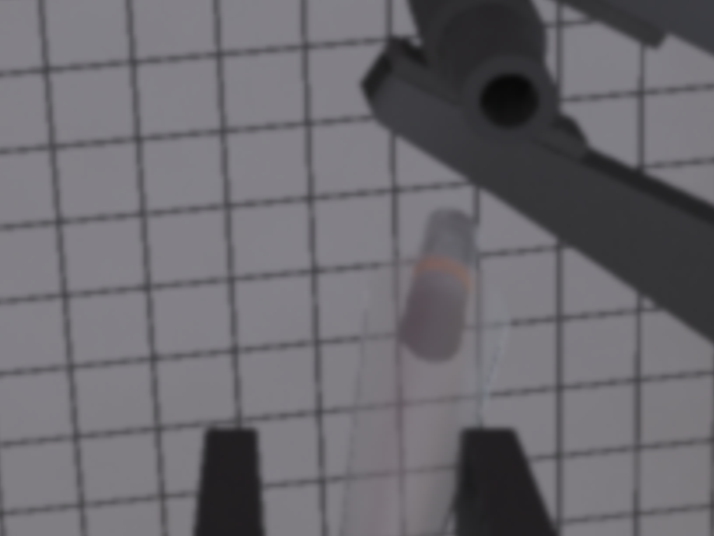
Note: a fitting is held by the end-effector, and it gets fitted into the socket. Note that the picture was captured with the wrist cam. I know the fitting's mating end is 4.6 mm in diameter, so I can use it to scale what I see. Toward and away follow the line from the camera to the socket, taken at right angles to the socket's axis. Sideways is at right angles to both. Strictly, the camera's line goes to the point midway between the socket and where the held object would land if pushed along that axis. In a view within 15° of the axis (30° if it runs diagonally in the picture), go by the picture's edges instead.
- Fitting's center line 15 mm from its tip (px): (422, 375)
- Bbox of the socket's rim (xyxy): [479, 72, 539, 128]
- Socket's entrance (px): (509, 100)
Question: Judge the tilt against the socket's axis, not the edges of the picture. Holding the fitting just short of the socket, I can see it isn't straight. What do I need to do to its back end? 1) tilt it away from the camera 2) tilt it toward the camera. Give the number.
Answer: 2
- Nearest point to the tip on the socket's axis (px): (534, 160)
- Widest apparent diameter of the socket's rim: 60 px
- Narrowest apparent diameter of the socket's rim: 55 px
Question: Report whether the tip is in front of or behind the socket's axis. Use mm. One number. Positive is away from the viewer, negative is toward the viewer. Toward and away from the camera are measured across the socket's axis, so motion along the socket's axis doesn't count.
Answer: +3
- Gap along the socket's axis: 10 mm
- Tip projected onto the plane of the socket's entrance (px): (432, 165)
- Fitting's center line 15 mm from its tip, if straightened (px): (487, 343)
